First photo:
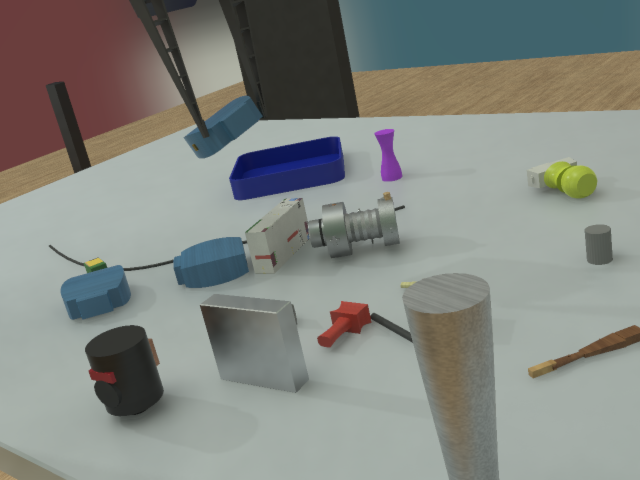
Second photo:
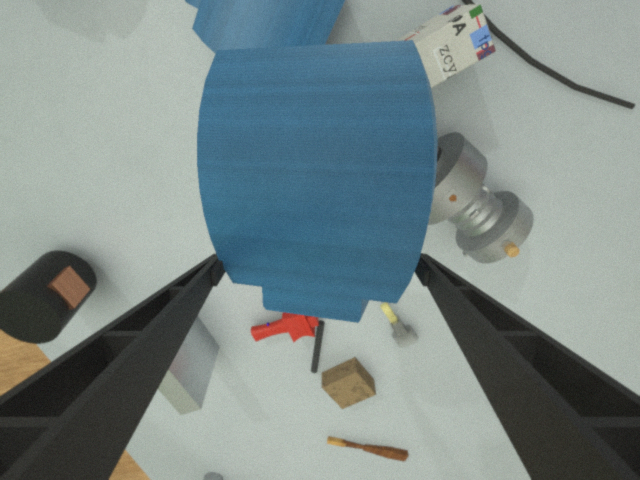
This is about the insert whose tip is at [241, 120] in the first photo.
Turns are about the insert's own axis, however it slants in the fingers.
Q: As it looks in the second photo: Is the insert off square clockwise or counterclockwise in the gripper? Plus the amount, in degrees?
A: 17° clockwise

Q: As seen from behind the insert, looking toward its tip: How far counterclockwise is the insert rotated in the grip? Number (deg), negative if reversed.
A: -17
